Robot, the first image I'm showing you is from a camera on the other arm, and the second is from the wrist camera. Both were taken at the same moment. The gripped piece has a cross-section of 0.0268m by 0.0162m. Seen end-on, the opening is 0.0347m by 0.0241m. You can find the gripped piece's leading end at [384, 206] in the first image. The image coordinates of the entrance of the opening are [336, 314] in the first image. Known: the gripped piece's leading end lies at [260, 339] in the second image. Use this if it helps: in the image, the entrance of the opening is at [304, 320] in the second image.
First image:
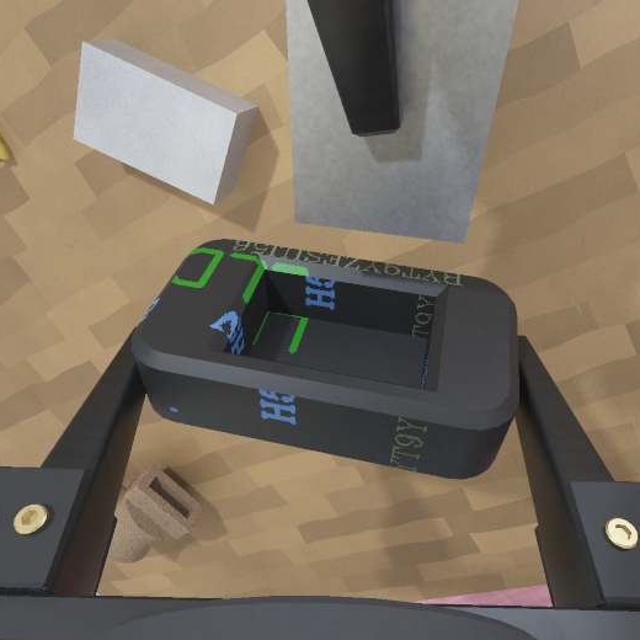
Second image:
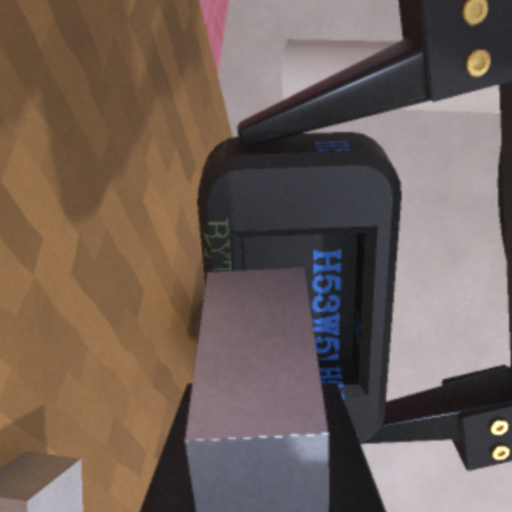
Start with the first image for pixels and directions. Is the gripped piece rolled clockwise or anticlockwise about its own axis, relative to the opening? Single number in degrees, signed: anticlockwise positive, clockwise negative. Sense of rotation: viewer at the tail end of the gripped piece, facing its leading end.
1

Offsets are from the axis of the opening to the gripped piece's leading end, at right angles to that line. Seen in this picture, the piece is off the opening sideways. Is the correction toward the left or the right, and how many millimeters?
Toward the left, 6.8 mm

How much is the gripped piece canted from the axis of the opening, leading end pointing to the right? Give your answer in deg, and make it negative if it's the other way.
1

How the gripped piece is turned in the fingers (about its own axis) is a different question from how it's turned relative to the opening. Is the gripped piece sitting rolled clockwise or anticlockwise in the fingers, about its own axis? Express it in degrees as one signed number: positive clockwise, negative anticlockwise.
-3

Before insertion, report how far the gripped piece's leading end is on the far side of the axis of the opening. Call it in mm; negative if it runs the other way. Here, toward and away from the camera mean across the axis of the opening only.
8.0

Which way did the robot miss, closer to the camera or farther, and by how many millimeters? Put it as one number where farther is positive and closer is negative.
+8.0 mm

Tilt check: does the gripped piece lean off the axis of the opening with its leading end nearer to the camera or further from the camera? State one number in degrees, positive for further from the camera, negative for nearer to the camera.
0
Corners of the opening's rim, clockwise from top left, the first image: [264, 261], [437, 288], [425, 380], [221, 343]
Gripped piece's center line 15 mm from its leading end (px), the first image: [393, 115]
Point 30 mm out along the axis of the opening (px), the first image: [343, 155]
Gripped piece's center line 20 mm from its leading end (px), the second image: [261, 404]
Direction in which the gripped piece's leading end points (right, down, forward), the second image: [-0.02, -0.58, 0.81]
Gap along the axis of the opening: 17.8 mm
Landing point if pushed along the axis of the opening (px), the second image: [259, 296]
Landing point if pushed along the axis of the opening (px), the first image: [375, 289]
